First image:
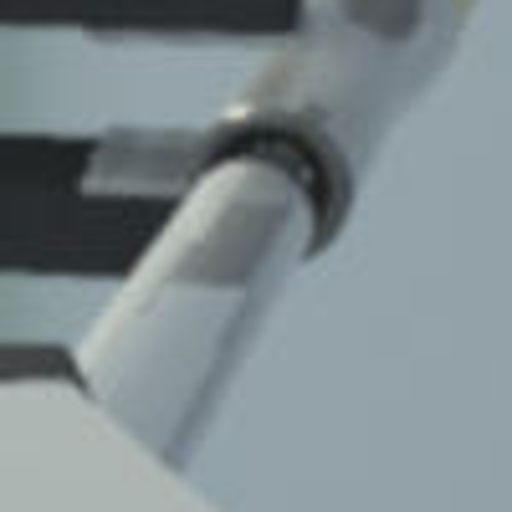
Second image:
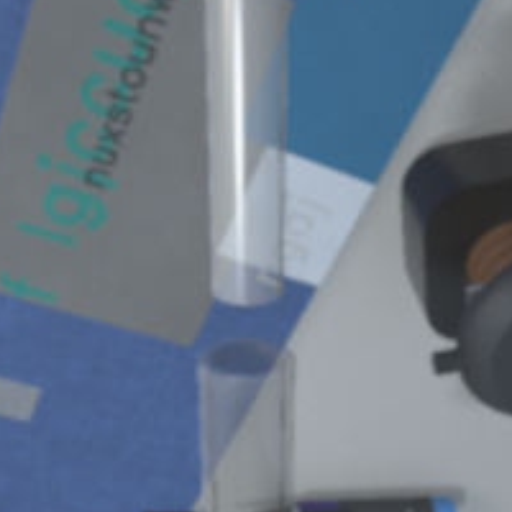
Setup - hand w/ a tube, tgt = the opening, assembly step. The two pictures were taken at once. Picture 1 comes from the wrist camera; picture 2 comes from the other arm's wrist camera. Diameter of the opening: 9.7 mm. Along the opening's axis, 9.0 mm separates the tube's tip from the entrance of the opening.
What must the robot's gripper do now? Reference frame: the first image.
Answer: It's lined up and straight, so guide it straight in.
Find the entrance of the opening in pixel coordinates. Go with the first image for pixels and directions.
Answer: (266, 187)
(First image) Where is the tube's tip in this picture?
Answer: (249, 221)
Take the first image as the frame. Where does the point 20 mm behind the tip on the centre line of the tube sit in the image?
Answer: (201, 297)
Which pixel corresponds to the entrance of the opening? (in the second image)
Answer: (246, 356)
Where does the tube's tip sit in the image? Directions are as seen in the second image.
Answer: (248, 291)
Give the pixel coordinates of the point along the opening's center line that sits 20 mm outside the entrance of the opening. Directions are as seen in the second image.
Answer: (245, 206)
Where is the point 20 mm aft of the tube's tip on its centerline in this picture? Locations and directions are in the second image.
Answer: (247, 130)
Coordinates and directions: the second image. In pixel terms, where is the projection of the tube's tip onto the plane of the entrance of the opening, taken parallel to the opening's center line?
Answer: (249, 355)
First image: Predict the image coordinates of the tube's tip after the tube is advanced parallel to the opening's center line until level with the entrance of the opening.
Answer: (268, 191)
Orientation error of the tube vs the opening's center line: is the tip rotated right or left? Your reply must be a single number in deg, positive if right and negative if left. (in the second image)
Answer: 0
